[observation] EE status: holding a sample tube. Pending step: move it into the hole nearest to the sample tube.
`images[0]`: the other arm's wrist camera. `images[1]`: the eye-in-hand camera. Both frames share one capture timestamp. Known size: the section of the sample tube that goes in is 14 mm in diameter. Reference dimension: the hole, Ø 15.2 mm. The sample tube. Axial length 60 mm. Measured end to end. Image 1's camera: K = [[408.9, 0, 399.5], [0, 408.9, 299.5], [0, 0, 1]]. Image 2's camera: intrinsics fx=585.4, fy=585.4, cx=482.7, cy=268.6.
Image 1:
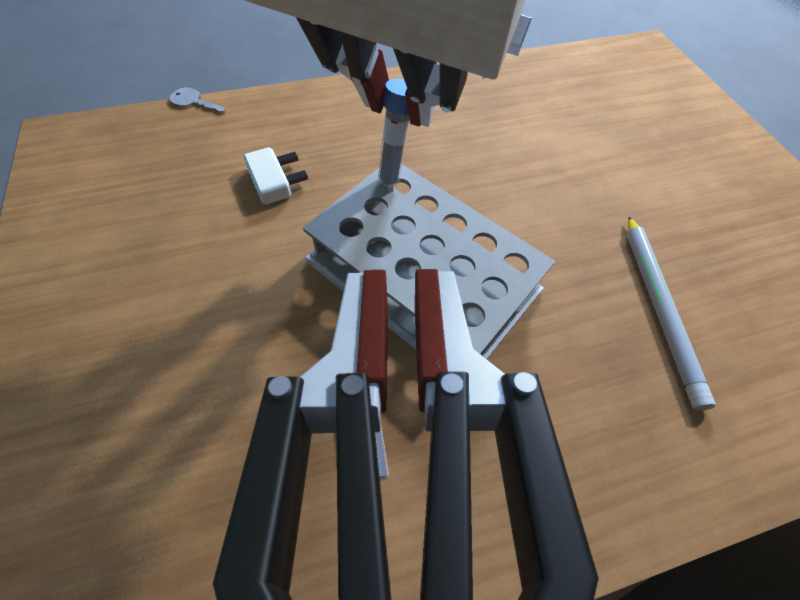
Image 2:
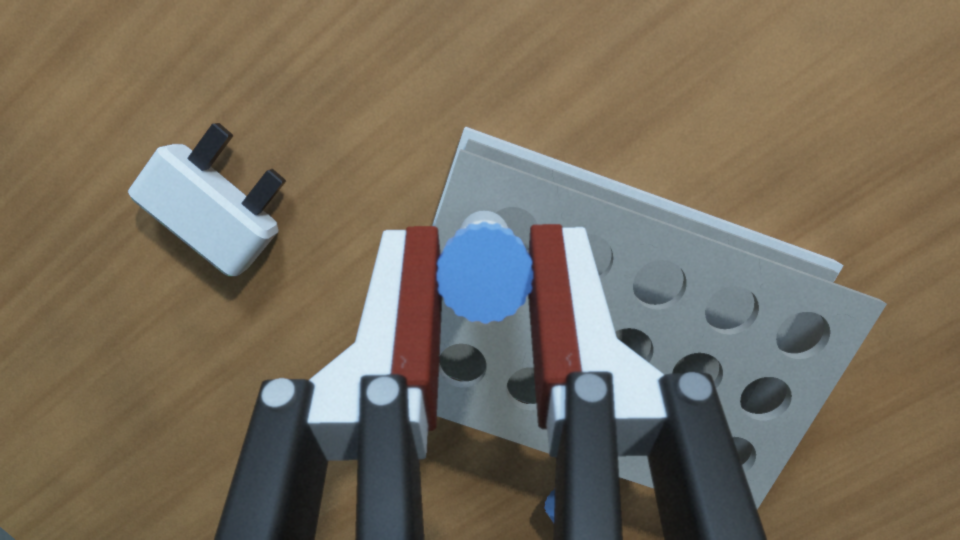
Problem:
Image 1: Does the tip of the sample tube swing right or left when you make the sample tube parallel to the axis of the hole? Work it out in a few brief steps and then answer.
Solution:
Tip at (388, 180)
50 mm back along its center line: (399, 105)
If it were straight, that would be at (389, 111)
The difference has a component of 10.0 px right
At about 1.83 px/mm, that's 10.0 / 1.83 = 5.5 mm
Its rear end leans asin(5.5 / 50) = 6° that way, so its tip points left
Answer: right

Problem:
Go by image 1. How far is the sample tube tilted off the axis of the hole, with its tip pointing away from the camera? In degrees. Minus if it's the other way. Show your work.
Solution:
Tip at (388, 180)
50 mm back along its center line: (399, 105)
If it were straight, that would be at (389, 111)
The difference has a component of 6.9 px farther from the camera
At about 1.18 px/mm, that's 6.9 / 1.18 = 5.8 mm
Its rear end leans asin(5.8 / 50) = 7° that way, so its tip points closer to the camera
Answer: -7

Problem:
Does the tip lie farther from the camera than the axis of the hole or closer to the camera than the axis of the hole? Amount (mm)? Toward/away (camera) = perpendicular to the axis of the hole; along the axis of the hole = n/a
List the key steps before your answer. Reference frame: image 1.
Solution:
Image 1: tip at (388, 180), hole at (399, 186)
Image 2: tip at (484, 235), hole at (512, 233)
Let g be the gap along the axis, d the offset away from image 1's camera, and s the offset to the right in image 1
s ≈ -7.3 mm
In image 1 it looks 3.7 mm out along the axis: 0.71 g + 0.71 d + 0.01 s = 3.7
In image 2 it looks 1.0 mm out along the axis: 0.26 g - 0.89 d - 0.37 s = 1.0
Solving: g = 2.6 mm, d = 2.7 mm
Answer: farther, 2.7 mm

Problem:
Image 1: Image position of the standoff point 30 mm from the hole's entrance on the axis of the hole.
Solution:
(401, 149)

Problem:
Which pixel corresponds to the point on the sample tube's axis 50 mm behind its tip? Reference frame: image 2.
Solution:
(484, 265)

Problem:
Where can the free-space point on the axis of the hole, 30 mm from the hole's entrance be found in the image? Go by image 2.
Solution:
(510, 266)

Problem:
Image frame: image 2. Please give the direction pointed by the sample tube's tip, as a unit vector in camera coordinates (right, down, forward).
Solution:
[0.00, -0.18, 0.98]

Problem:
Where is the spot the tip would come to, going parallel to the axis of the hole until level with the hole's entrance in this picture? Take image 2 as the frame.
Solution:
(484, 232)

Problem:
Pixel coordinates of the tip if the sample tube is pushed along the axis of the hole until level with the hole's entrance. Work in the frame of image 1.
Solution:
(388, 183)

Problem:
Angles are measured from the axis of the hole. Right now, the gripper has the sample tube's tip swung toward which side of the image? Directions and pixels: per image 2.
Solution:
Left
